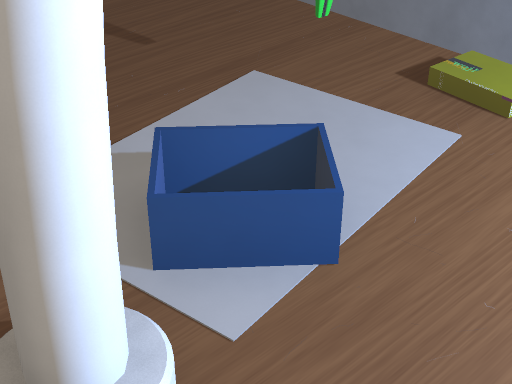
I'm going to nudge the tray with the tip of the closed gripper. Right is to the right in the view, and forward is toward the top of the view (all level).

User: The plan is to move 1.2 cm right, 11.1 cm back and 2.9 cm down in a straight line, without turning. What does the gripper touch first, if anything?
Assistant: Nothing
